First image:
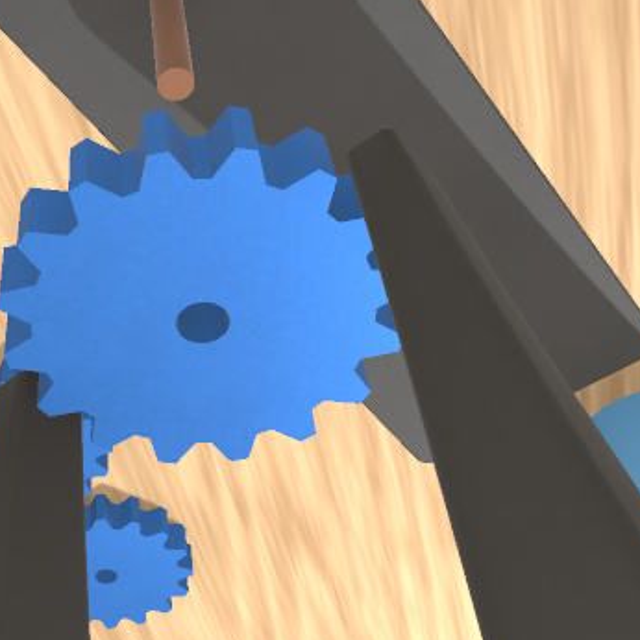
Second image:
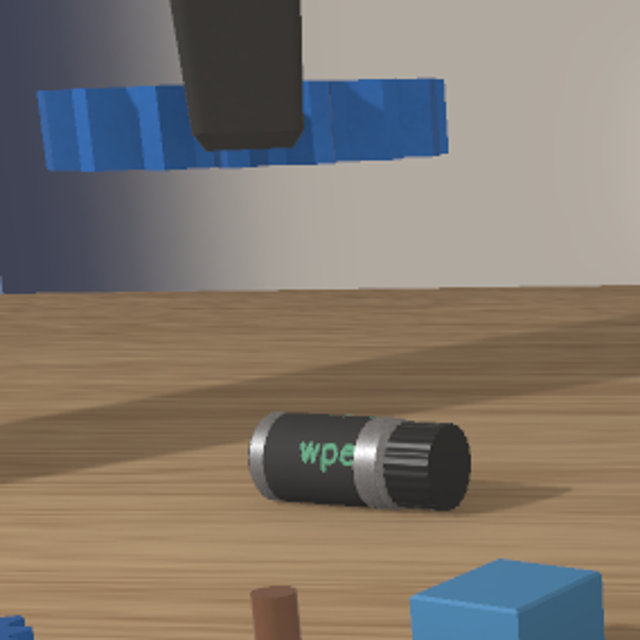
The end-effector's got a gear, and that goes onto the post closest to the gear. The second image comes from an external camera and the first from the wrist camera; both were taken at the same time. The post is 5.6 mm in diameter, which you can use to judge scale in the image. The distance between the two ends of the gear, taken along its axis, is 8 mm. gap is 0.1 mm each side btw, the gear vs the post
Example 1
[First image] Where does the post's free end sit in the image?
(175, 84)

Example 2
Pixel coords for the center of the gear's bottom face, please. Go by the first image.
(197, 276)

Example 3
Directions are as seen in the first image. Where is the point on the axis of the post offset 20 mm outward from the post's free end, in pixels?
(183, 154)

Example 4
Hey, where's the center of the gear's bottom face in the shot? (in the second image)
(251, 160)

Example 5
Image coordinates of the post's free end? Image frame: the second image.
(273, 591)

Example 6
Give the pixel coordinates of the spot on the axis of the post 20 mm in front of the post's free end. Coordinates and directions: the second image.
(257, 429)

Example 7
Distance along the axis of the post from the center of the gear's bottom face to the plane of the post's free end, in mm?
51 mm

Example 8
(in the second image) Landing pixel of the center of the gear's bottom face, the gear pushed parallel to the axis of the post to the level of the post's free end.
(293, 593)

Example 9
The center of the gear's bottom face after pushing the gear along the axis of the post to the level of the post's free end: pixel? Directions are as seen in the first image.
(173, 68)

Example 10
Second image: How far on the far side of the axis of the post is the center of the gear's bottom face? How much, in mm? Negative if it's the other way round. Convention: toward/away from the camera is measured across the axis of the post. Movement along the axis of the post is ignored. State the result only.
-1

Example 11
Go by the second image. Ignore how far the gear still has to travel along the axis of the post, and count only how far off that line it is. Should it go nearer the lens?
No

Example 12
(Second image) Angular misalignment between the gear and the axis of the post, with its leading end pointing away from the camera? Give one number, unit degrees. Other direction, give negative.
0.0

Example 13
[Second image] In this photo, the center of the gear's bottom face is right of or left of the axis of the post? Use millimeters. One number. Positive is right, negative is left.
+2

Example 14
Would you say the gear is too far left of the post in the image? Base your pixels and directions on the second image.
No
